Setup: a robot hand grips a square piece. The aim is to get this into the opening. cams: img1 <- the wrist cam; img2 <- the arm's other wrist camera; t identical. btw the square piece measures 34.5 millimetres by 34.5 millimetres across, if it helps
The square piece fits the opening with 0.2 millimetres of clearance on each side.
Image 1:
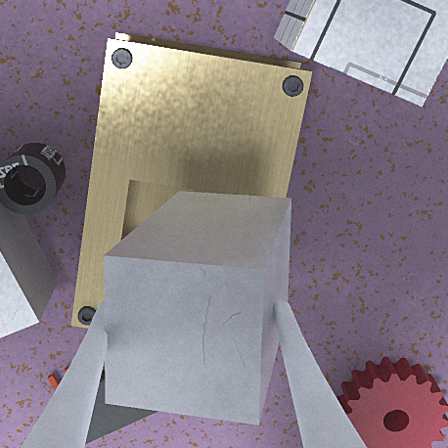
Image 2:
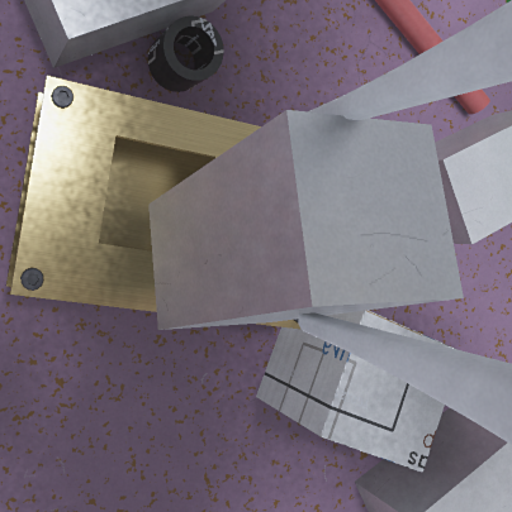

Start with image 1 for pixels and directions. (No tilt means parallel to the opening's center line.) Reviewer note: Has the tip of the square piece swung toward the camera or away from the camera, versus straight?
The tip has swung 6° away from the camera.
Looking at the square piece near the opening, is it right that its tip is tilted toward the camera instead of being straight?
No
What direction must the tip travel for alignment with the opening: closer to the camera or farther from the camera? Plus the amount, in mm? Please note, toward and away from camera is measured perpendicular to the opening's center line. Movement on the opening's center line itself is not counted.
6 mm farther
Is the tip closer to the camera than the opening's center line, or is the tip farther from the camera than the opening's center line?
Closer
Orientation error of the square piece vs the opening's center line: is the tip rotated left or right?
Right
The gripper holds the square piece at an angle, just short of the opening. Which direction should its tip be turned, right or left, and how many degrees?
Left, 13 degrees
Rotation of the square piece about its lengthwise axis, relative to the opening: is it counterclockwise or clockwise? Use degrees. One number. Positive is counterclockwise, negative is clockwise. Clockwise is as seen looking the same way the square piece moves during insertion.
+9
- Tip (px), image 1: (232, 249)
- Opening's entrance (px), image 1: (171, 234)
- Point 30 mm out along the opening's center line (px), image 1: (168, 269)
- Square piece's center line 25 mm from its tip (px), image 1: (217, 275)
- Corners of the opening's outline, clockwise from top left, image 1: (129, 179), (229, 195), (212, 286), (116, 271)
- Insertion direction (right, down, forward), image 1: [0.02, -0.27, 0.96]
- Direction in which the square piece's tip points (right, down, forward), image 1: [0.24, -0.17, 0.96]
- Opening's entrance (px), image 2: (158, 198)
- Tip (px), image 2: (209, 264)
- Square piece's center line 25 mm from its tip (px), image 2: (256, 248)
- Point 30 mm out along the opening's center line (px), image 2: (191, 194)
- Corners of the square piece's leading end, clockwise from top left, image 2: (148, 204), (255, 206), (268, 322), (158, 330)
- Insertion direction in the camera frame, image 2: [-0.31, 0.00, 0.95]
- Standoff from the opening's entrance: 28 mm
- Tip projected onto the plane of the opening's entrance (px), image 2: (176, 258)
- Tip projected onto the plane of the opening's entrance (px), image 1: (228, 217)
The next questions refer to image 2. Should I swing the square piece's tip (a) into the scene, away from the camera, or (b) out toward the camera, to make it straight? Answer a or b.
a
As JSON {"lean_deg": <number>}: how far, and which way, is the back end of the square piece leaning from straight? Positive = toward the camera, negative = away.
{"lean_deg": -5}
